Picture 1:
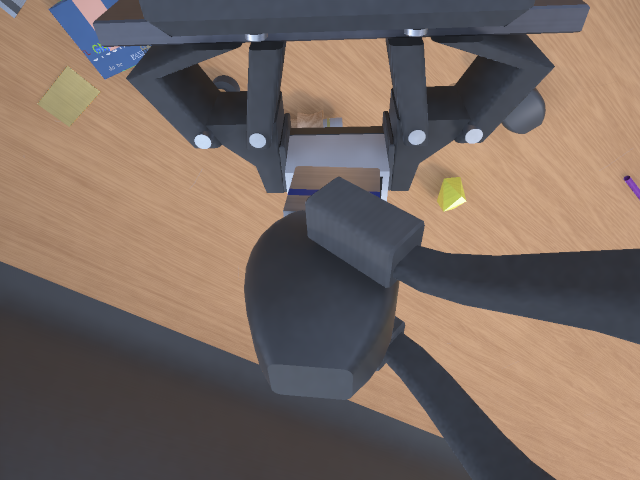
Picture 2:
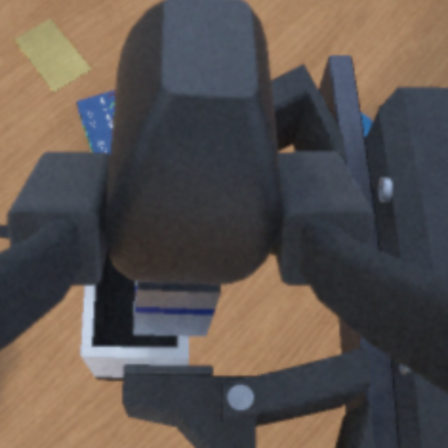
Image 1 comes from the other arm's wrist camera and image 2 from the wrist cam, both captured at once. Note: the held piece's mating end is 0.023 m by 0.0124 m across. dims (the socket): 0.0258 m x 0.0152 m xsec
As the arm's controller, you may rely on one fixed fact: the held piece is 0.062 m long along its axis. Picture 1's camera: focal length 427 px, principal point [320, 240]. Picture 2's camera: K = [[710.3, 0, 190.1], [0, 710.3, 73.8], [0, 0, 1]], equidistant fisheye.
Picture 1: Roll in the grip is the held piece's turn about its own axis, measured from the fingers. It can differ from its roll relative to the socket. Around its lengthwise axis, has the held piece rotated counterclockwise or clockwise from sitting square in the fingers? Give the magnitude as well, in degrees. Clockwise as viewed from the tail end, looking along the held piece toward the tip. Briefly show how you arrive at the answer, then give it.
Across its tip, its midline runs from [299, 183] to [376, 186]
Square in the fingers, that would run from [299, 183] to [376, 186]
So it's rolled about 0°
Answer: 0°

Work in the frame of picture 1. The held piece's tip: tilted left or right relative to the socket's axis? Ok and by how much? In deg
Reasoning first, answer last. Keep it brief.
Tip at [337, 184]
50 mm back along its center line: [318, 328]
If it were straight, that would be at [339, 342]
The difference has a component of 21.1 px left
At about 5.03 px/mm, that's 21.1 / 5.03 = 4.2 mm
Its tail end leans asin(4.2 / 50) = 5° that way, so its tip points right
Answer: 5° right

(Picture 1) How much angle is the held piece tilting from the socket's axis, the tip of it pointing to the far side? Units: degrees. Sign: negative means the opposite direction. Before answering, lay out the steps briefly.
If it were straight, the held piece would be seen about 39° from end-on
It's seen about 34° from end-on
Its tail end leans 39 - 34 = 5° to the near side, so its tip points to the far side
Answer: 5

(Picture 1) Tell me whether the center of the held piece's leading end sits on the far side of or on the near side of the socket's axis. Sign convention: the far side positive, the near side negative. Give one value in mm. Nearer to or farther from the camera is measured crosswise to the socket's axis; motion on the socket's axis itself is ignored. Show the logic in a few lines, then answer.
Picture 1: tip at [337, 184], socket at [337, 197]
Picture 2: tip at [170, 277], socket at [136, 279]
Let g be the gap along the axis, d the offset away from picture 1's camera, and s the offset to the right in picture 1
s ≈ 0.2 mm
In picture 1 it looks -3.6 mm out along the axis: 0.65 g + 0.76 d = -3.6
In picture 2 it looks 5.9 mm across the axis (right is positive): -0.97 d - 0.23 s = 5.9
Solving: g = 1.6 mm, d = -6.1 mm
Answer: -6.1
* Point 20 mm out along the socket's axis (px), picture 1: [337, 247]
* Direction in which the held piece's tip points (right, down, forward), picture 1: [0.11, -0.66, 0.75]
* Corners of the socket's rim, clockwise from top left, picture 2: [99, 214], [179, 215], [178, 348], [91, 346]
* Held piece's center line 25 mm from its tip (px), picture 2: [181, 210]
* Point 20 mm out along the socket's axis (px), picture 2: [128, 238]
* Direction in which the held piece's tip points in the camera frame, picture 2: [-0.09, 0.64, 0.76]
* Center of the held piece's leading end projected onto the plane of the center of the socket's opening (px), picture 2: [170, 280]
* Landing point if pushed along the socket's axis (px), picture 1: [337, 181]

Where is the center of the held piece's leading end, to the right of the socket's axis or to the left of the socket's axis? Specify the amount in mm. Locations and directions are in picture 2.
6.0 mm right

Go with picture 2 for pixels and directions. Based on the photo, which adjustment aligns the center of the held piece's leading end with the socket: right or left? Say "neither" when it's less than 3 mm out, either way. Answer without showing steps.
Left

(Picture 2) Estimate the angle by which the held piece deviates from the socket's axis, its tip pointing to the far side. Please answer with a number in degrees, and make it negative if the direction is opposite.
-4
